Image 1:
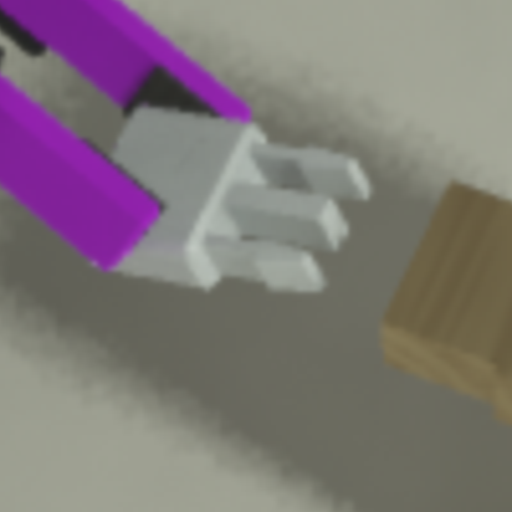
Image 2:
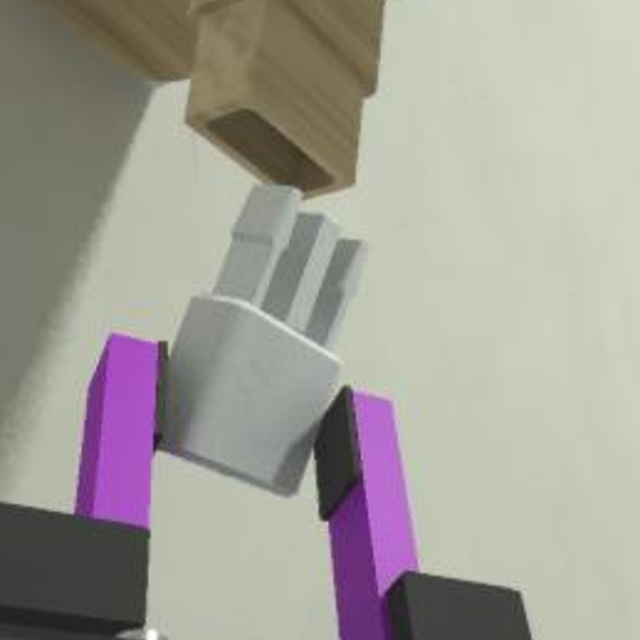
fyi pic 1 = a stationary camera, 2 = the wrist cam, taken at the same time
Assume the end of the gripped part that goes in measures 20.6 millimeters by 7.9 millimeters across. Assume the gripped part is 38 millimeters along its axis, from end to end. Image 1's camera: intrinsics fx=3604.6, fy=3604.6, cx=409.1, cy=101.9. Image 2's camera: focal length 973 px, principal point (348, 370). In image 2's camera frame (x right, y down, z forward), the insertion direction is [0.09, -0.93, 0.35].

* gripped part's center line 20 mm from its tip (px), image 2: (265, 347)
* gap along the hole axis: 1.17 cm
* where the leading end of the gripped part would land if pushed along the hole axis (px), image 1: (412, 252)
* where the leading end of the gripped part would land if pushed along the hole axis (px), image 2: (321, 145)
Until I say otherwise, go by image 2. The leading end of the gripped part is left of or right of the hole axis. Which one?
right
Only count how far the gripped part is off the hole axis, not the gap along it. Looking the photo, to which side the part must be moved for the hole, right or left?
Left
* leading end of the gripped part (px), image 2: (313, 216)
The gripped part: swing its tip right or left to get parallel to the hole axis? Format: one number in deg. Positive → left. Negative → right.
13
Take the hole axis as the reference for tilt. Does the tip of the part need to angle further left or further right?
Further left
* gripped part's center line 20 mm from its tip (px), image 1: (218, 203)
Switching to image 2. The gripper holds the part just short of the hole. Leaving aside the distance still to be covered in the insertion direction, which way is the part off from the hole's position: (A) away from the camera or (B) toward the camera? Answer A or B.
B
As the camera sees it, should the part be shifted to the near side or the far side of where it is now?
the far side
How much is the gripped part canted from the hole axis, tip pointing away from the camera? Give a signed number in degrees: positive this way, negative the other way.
-12
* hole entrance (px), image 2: (272, 154)
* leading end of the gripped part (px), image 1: (336, 225)
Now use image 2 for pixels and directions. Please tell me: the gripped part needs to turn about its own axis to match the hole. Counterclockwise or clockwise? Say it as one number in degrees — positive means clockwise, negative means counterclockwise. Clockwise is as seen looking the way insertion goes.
-1
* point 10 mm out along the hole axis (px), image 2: (264, 213)
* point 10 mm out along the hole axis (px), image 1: (354, 249)
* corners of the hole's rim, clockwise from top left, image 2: (200, 124), (249, 106), (339, 182), (293, 195)
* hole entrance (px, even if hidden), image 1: (418, 271)
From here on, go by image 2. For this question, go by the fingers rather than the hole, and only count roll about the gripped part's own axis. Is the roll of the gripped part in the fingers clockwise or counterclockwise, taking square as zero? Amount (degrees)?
30° clockwise
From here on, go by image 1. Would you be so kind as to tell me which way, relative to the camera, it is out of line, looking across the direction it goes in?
Toward the camera
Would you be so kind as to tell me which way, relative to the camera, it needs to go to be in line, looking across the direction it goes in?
Away from the camera
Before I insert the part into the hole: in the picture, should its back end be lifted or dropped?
Lifted
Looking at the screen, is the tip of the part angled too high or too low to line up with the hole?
Too high
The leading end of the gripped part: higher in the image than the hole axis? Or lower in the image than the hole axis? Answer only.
higher
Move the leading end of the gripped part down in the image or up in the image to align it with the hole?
down
